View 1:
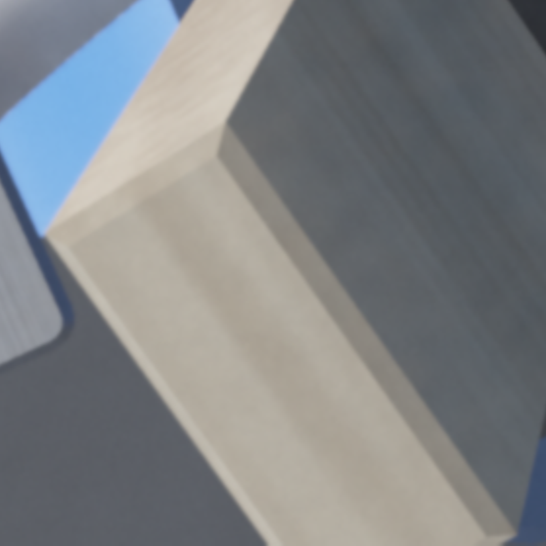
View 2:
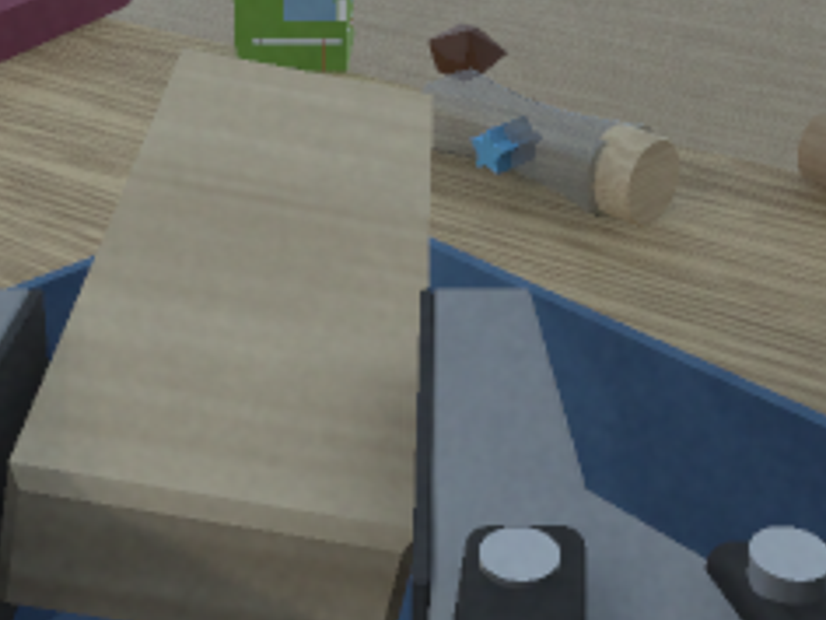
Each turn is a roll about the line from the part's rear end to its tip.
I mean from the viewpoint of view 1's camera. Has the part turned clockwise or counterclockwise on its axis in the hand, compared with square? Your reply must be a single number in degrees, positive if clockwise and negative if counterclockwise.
-12

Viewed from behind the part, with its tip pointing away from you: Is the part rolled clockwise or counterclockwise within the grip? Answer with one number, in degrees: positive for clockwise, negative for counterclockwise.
12

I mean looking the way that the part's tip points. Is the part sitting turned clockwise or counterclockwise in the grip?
Clockwise
